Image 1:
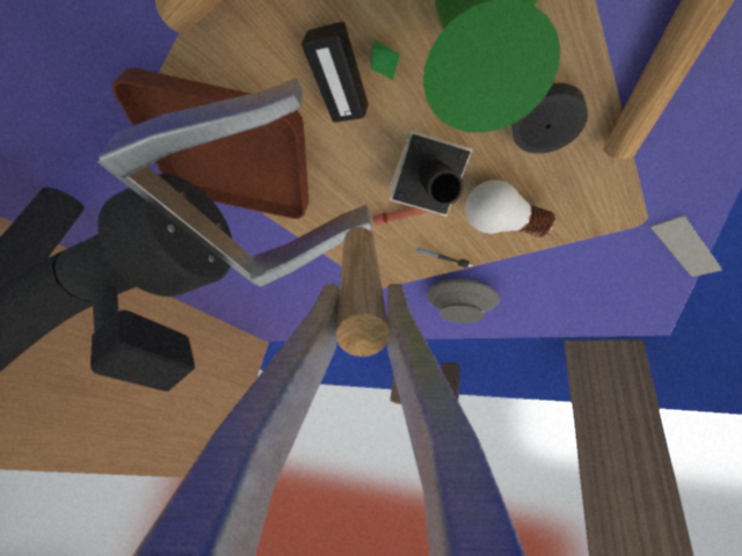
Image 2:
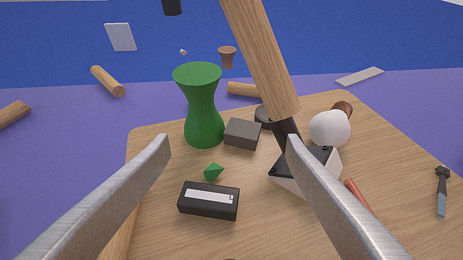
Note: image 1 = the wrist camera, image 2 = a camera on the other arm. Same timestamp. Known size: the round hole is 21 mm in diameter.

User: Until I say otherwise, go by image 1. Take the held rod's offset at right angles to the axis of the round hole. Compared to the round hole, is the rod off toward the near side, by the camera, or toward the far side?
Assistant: Toward the far side, 11.6 mm.
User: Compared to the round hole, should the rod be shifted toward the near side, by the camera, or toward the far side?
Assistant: Toward the near side, 11.6 mm.
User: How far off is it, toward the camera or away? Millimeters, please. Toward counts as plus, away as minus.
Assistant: -11.6 mm
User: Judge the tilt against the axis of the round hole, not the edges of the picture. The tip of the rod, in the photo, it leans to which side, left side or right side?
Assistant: left
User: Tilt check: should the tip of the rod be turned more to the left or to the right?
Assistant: right
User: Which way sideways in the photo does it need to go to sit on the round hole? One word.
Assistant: right
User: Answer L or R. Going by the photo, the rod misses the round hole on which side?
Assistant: L
